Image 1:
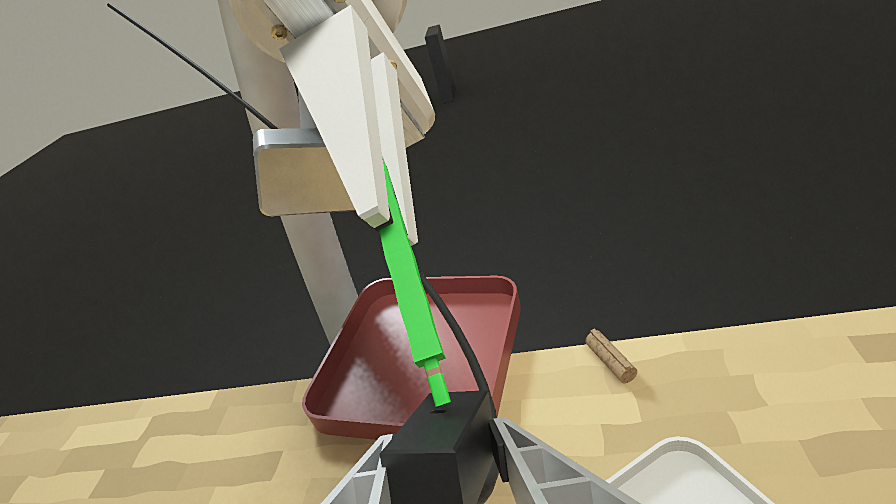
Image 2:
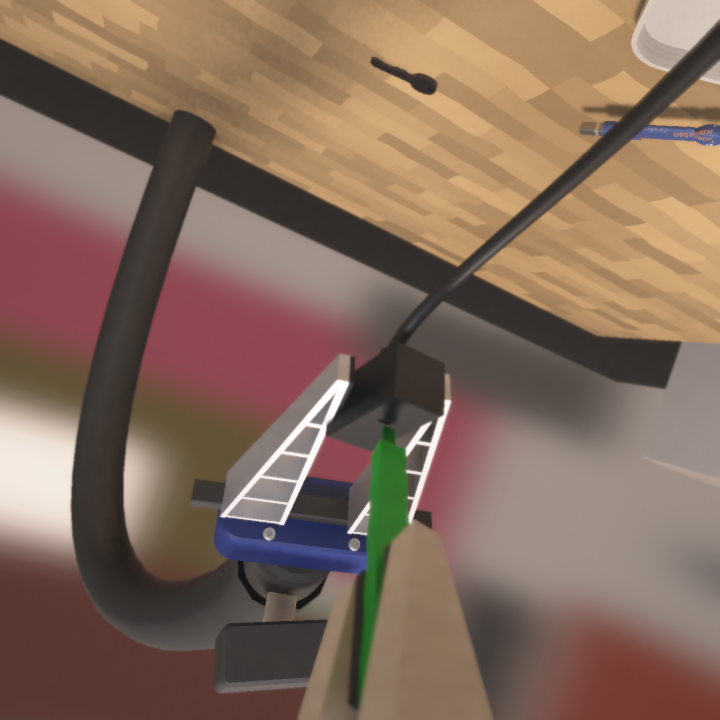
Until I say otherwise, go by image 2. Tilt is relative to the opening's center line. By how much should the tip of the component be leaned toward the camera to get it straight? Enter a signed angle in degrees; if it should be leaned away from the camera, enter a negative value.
34°
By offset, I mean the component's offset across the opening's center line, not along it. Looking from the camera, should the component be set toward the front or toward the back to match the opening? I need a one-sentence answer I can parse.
It should be set toward the front.
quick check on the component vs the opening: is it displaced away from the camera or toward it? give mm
away from the camera, 1.0 mm
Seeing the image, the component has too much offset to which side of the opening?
The right
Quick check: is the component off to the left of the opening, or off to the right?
It's off to the right.
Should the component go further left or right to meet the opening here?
left
